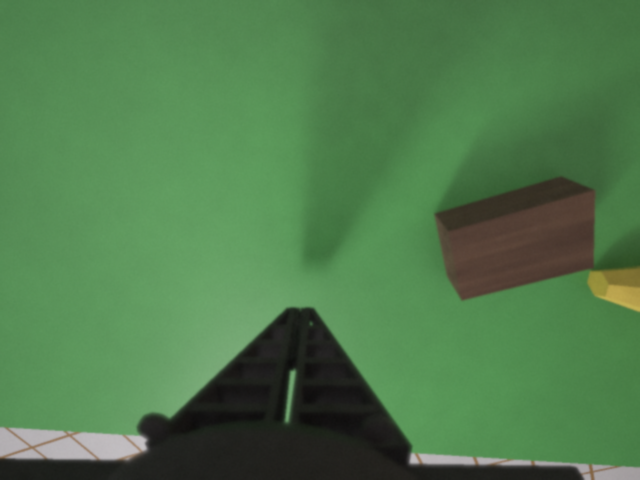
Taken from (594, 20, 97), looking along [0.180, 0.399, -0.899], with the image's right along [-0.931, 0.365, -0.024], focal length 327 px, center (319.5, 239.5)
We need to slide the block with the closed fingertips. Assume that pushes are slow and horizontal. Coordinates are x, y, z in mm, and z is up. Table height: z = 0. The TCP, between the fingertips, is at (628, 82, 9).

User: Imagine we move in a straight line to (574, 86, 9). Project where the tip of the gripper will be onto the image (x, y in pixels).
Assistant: (465, 274)

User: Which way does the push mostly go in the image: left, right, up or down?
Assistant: right

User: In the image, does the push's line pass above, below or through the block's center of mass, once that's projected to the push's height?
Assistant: Below it

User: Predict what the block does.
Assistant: It slides, and turns counterclockwise by about 10° (seen from above).
